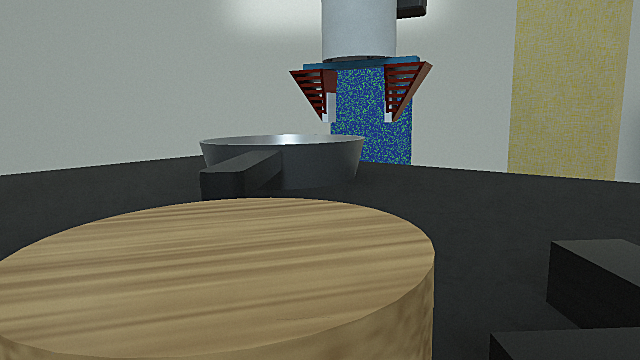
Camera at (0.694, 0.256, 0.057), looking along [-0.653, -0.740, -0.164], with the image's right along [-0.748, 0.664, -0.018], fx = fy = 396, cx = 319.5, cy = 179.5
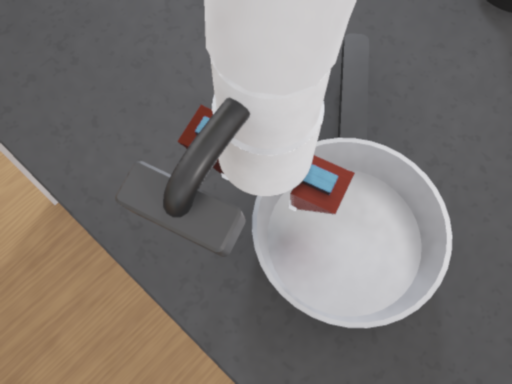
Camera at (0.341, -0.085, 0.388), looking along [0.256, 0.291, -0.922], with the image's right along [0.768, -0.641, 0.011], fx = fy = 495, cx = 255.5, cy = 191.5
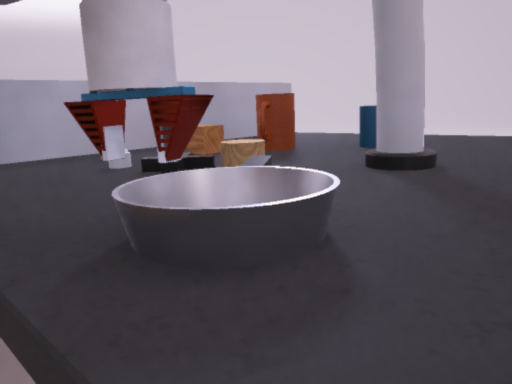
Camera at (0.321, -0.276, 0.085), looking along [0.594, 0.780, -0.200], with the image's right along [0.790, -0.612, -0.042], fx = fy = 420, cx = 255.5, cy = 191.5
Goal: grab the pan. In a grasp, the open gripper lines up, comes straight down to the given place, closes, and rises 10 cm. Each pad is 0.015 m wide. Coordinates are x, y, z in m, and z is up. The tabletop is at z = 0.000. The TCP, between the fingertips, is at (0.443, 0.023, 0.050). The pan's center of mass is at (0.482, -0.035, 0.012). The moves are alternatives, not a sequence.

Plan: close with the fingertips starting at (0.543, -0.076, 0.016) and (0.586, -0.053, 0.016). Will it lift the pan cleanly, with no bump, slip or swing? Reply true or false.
false

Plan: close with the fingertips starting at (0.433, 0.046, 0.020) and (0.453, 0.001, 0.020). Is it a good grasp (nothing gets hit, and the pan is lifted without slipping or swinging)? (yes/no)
no

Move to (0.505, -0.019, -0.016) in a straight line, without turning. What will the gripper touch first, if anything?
The pan

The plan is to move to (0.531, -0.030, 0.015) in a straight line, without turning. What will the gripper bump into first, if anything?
The pan
